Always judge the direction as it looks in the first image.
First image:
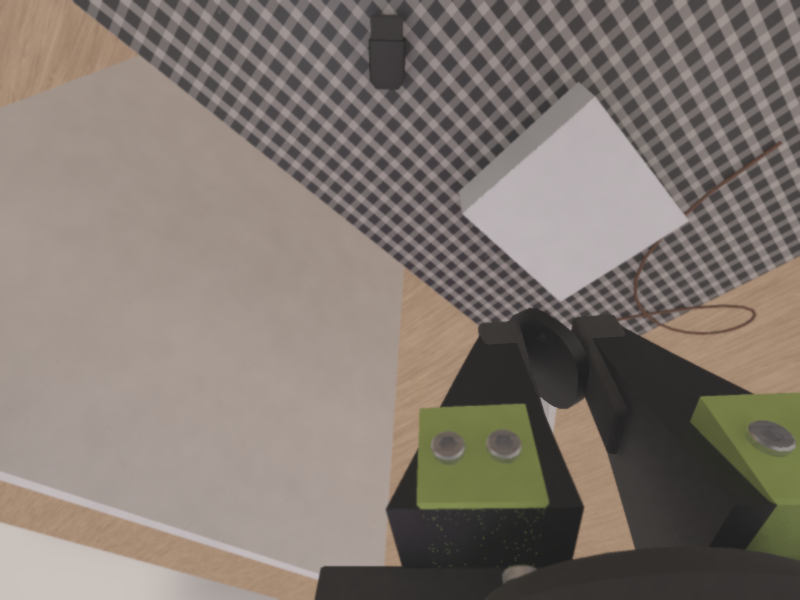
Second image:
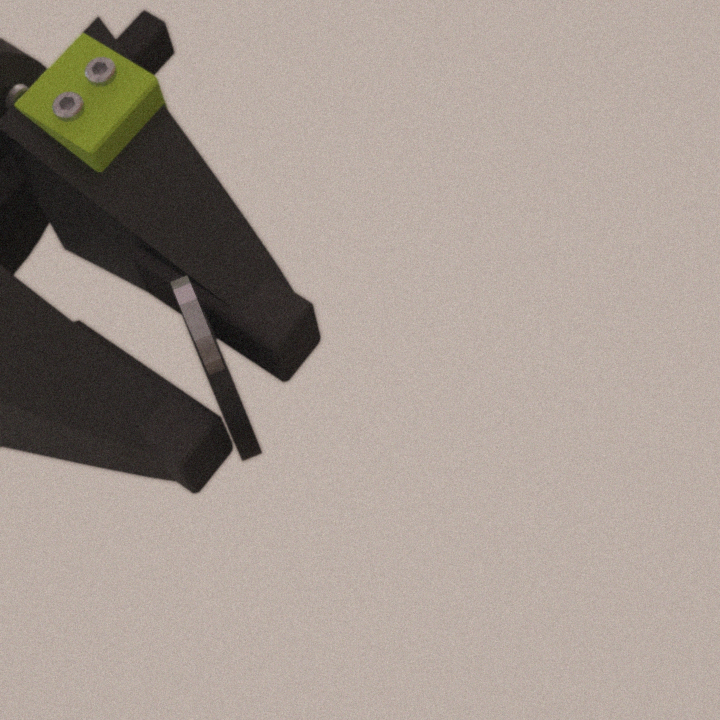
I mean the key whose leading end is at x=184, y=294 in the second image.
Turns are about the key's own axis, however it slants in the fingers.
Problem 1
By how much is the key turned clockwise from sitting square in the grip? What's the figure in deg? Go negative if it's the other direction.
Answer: -31
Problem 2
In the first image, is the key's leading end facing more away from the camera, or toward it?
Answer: Away
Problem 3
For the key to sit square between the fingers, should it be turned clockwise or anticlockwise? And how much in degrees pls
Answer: Clockwise, 31°
